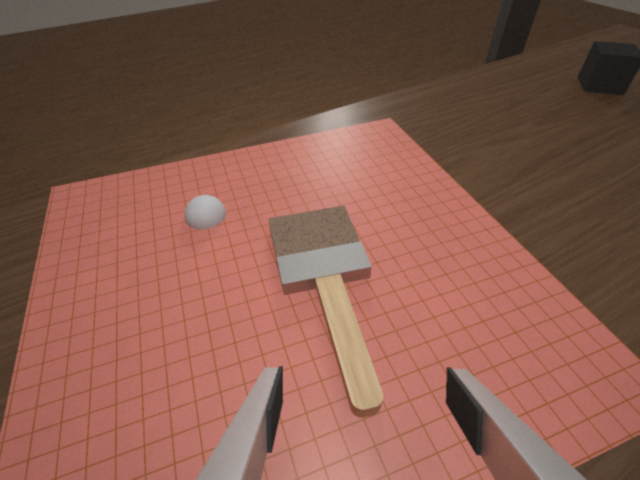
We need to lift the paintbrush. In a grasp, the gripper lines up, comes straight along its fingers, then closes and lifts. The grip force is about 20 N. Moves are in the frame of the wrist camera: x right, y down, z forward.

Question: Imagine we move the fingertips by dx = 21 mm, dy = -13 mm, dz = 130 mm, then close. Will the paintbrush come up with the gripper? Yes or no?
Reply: No

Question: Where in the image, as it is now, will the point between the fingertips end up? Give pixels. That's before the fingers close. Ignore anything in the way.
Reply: (372, 293)
